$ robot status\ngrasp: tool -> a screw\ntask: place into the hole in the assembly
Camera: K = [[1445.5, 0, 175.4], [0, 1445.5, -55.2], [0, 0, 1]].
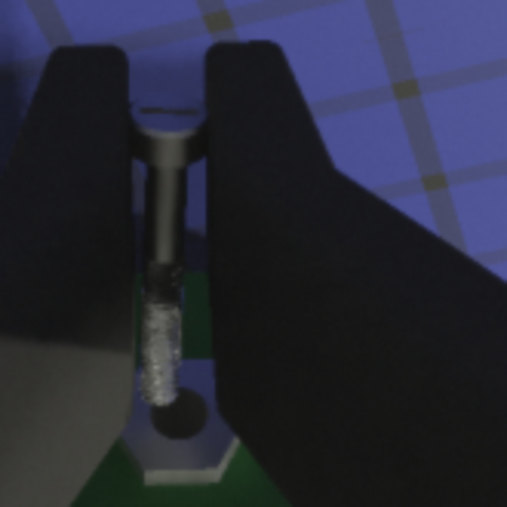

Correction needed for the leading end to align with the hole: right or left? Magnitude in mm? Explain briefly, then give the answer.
Leading end at [158, 391], hole at [179, 413]
Gap along the axis ≈ 3.9 mm
Pushed straight in, it lands at [159, 420]
Its miss has a component of 19.9 px left
Scale that way ≈ 13.25 px/mm
Offset = 19.9 / 13.25 = 1.5 mm
=> right, 1.5 mm
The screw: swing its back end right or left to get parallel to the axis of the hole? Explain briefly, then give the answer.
Leading end at [158, 391]
20 mm back along its center line: [167, 163]
If it were straight, that would be at [151, 220]
The difference has a component of 17.1 px right
At about 15.12 px/mm, that's 17.1 / 15.12 = 1.1 mm
Its back end leans asin(1.1 / 20) = 3° that way, so its leading end points left
=> left
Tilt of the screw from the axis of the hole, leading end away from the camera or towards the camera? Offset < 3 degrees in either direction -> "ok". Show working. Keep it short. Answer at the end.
If it were straight, the screw would be seen about 32° from end-on
It's seen about 48° from end-on
Its back end leans 48 - 32 = 16° away from the camera, so its leading end points towards the camera
=> towards
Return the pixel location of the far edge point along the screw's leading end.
[157, 377]
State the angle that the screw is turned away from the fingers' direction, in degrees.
88 degrees
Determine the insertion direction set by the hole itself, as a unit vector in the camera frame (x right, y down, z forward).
[0.01, 0.76, 0.65]
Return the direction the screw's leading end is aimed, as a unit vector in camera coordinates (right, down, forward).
[-0.04, 0.90, 0.42]
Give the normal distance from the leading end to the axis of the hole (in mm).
1.6 mm
